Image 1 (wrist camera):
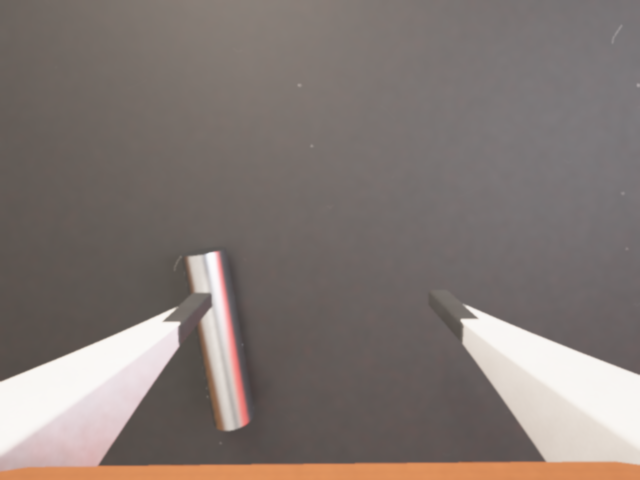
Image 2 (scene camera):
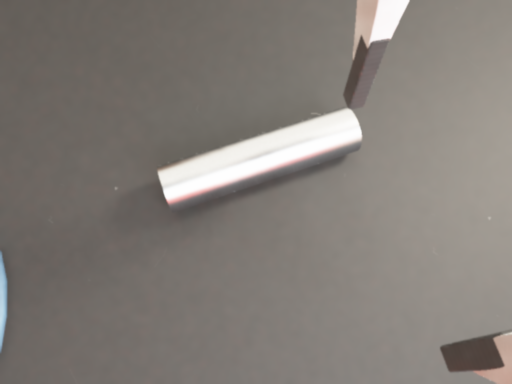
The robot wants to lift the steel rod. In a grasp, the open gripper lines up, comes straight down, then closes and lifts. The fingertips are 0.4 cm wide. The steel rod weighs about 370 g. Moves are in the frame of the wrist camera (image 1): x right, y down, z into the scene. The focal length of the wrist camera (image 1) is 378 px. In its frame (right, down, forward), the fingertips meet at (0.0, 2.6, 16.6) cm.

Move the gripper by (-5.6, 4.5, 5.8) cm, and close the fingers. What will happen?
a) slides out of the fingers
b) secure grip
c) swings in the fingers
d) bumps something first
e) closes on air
b

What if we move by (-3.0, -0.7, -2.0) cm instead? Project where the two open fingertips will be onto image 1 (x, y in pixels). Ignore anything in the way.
(120, 290) and (366, 287)

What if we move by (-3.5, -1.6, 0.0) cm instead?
(133, 263) and (349, 261)
